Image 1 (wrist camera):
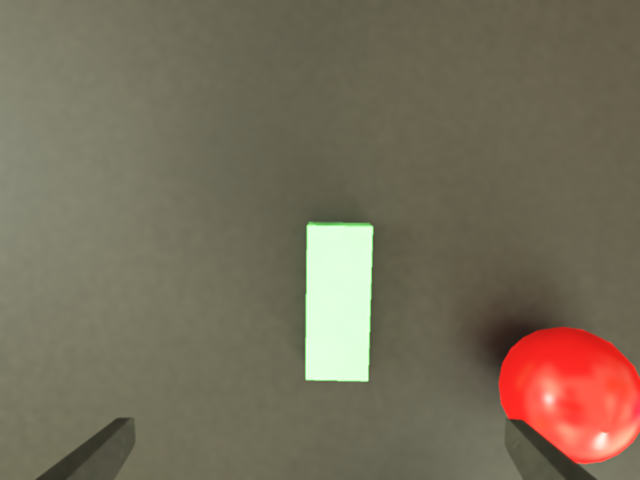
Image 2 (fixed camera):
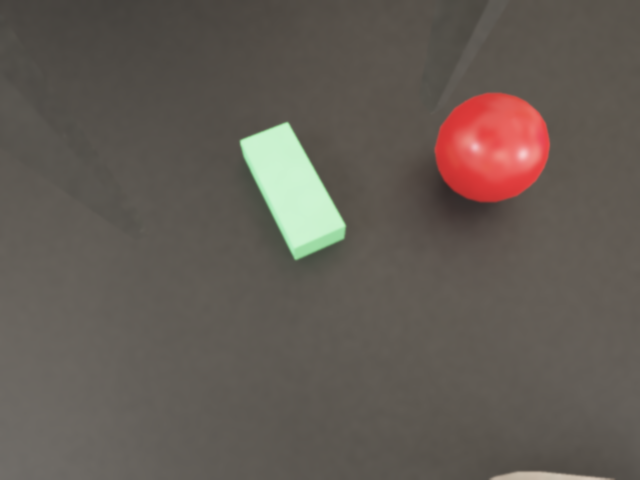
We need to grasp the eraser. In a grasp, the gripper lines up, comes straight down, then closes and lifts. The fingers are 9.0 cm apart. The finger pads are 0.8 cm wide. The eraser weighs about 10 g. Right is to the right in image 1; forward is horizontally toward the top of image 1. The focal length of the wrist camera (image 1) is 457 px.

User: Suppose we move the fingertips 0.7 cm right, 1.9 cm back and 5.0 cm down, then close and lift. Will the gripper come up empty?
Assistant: Yes.

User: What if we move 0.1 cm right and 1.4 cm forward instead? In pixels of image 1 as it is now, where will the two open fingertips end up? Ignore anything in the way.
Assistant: (134, 376) and (511, 377)

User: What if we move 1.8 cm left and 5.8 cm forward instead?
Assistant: (41, 190) and (437, 188)

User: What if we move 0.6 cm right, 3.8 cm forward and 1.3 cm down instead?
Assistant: (170, 268) and (518, 267)

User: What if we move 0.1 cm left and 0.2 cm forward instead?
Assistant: (131, 419) and (502, 421)

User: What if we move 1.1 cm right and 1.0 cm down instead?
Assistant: (191, 408) and (531, 409)

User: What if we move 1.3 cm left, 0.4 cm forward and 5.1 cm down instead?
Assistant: (158, 341) and (412, 341)

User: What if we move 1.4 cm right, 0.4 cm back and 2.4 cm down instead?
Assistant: (215, 400) and (520, 400)

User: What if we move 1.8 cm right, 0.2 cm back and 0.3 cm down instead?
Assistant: (211, 432) and (572, 433)
